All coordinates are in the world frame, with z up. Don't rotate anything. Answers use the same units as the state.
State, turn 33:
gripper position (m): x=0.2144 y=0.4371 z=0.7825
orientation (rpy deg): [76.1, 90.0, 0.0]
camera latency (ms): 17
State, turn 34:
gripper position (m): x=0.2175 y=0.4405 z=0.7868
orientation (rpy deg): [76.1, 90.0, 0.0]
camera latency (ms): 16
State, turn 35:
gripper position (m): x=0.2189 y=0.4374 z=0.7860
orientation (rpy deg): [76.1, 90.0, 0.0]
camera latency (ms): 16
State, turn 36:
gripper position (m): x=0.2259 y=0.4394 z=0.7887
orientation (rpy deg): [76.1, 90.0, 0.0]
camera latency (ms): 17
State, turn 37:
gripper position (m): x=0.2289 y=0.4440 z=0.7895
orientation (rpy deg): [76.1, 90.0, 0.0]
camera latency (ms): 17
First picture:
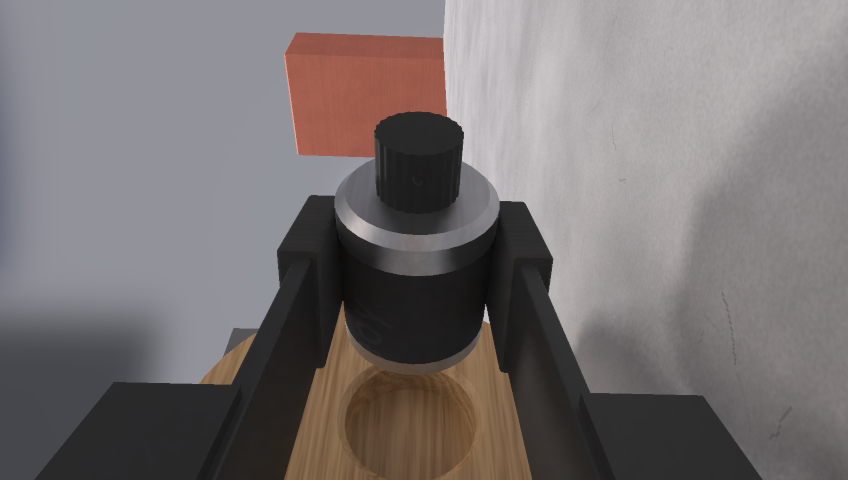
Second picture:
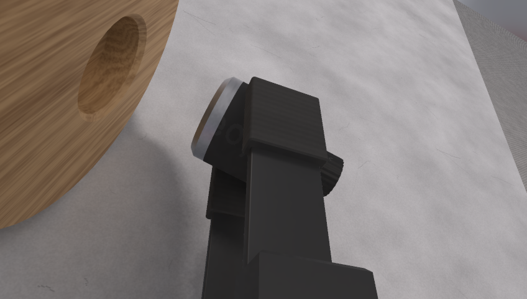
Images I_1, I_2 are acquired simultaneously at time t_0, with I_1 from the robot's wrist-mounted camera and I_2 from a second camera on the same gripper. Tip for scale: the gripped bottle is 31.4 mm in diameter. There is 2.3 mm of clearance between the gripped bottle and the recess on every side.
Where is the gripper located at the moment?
x=0.2289 y=0.4440 z=0.7895

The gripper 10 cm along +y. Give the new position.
x=0.2289 y=0.5440 z=0.7895

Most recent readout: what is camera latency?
17 ms

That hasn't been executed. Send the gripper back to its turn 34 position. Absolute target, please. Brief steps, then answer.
Now at x=0.2289 y=0.4440 z=0.7895
Move by x=-0.0114 y=-0.0035 z=-0.0027
x: 0.2289 - 0.0114 = 0.2175
y: 0.4440 - 0.0035 = 0.4405
z: 0.7895 - 0.0027 = 0.7868
Answer: x=0.2175 y=0.4405 z=0.7868
